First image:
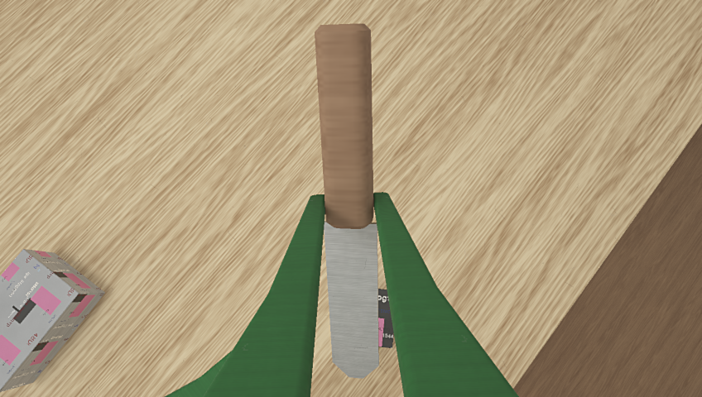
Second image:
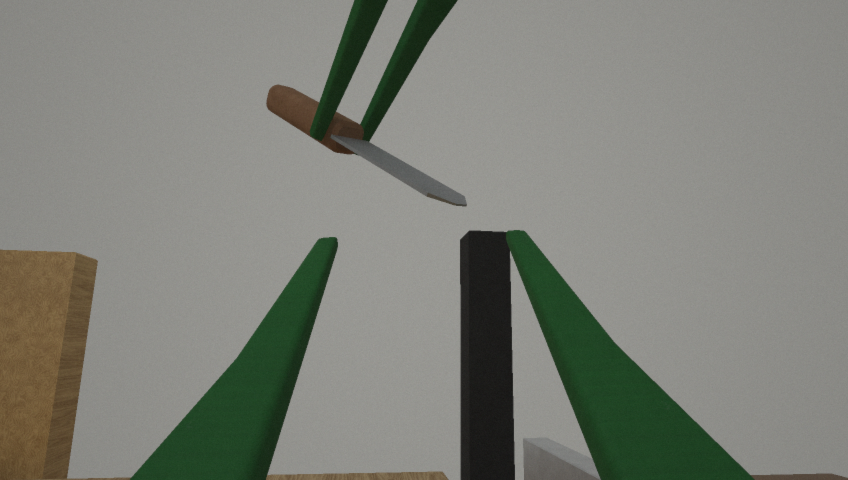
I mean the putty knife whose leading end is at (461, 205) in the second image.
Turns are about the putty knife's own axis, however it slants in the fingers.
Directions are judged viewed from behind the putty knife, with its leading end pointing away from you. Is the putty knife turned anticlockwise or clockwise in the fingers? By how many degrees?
10.0 deg clockwise
